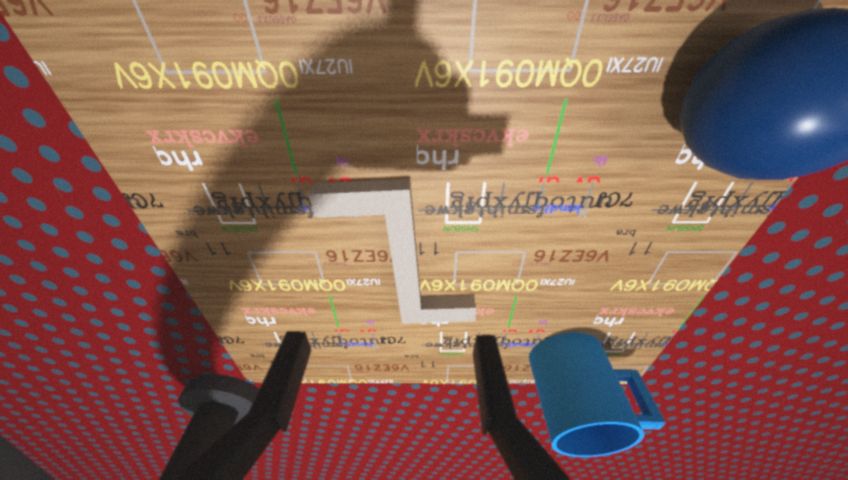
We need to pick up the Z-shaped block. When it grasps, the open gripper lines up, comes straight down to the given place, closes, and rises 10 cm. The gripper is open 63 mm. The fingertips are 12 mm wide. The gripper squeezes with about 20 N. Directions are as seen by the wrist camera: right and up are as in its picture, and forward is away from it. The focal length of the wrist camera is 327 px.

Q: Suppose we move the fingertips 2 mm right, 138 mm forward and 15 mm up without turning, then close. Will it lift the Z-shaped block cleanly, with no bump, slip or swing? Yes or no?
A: Yes
